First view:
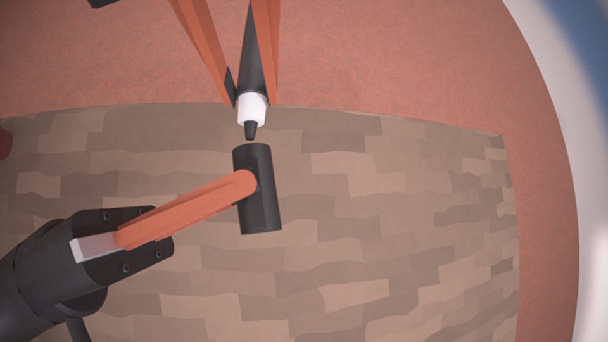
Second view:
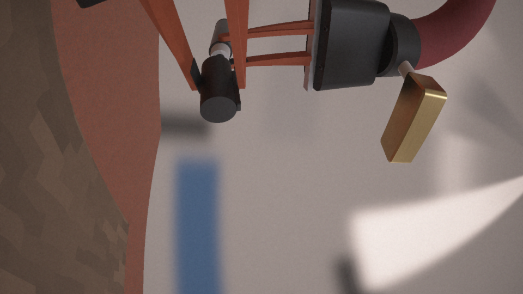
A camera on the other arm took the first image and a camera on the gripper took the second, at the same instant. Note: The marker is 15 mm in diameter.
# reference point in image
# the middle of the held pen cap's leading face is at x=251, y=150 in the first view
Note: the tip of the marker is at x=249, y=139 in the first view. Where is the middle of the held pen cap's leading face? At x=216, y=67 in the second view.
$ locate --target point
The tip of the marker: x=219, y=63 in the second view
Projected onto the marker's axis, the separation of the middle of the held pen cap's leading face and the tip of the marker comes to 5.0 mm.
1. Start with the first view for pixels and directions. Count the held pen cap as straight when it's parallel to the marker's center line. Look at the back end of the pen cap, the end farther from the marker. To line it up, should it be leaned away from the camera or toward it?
Away
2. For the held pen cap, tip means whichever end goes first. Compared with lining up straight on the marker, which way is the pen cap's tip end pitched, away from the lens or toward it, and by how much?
Away from the lens, 5°
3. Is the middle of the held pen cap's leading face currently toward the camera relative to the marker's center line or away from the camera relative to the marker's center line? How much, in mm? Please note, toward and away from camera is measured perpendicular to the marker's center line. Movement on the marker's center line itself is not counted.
away, 1.5 mm
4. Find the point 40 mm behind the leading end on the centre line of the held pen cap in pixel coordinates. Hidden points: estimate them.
x=261, y=231
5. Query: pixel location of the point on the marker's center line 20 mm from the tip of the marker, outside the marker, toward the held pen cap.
x=248, y=179
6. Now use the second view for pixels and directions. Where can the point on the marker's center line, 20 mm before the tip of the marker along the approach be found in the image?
x=217, y=76
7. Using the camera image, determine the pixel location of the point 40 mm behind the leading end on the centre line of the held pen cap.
x=218, y=109
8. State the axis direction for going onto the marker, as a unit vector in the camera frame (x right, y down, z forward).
[-0.11, -0.72, 0.68]
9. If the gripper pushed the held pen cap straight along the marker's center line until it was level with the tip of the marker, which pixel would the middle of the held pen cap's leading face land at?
x=216, y=64
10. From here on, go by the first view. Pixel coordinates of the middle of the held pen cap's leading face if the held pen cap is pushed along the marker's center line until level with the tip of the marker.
x=251, y=140
